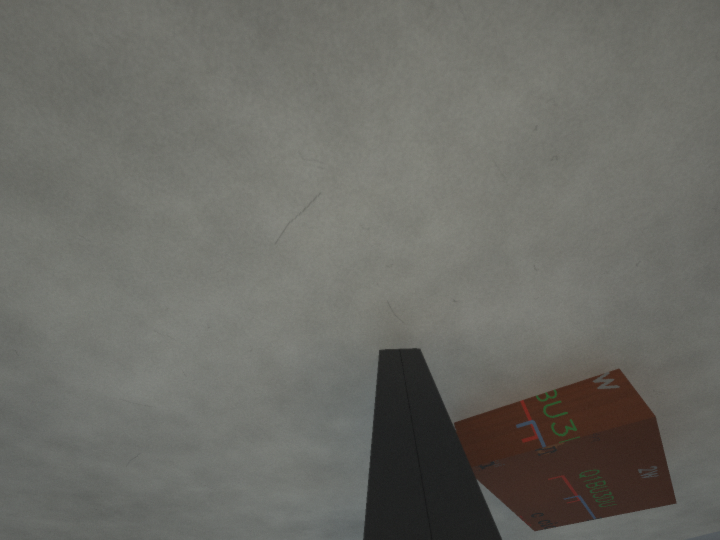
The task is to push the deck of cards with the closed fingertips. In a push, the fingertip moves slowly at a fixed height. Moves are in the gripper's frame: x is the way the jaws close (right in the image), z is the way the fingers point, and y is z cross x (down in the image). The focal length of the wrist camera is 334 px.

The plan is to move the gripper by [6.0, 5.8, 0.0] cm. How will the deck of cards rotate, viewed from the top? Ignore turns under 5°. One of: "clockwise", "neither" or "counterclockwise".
neither
